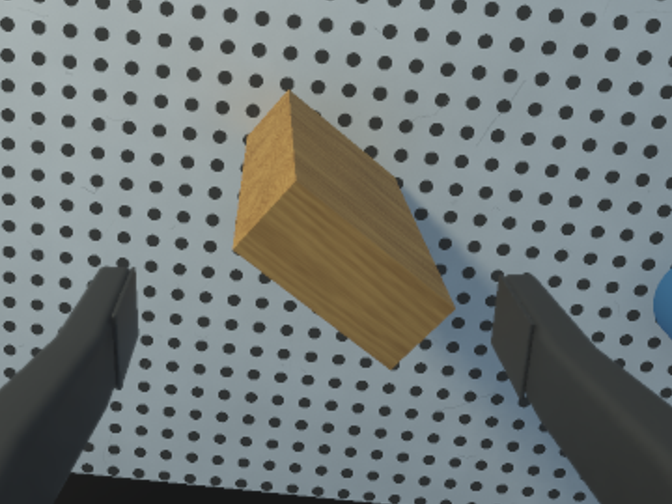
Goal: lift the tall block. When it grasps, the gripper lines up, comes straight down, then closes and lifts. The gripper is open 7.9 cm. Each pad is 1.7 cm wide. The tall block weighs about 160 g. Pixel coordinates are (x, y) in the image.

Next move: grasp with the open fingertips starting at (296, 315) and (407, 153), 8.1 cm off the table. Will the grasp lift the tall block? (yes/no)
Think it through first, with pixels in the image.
Way in: clear.
The fingers overlap it by 4.1 cm from their tips.
Width at the pads: 3.4 cm
Once gripped, the pads press on it about 5° from head-on.
Weight: about 160 g
Center of mass: (330, 205), 0.8 cm horizontally from the middle of where it's gripped
The pads can hold that.
Answer: yes
